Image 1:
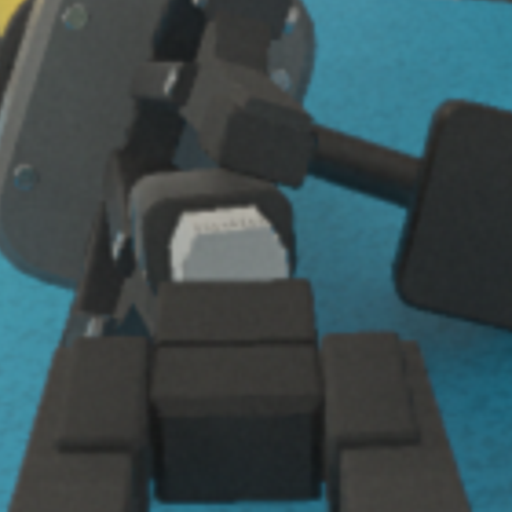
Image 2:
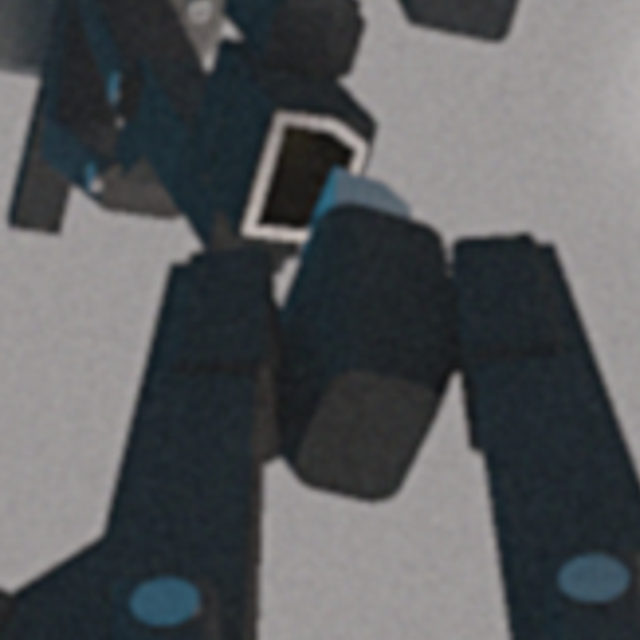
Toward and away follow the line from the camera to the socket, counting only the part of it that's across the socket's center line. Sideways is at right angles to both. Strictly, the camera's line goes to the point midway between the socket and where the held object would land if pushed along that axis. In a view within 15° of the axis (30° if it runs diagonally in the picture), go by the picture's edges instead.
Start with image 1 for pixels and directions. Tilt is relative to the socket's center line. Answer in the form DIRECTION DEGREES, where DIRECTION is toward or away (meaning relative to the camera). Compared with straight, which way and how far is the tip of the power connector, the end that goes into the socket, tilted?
toward 16
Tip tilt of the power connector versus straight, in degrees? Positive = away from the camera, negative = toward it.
-16°
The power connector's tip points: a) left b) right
b
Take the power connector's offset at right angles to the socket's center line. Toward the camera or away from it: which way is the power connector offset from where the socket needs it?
Toward
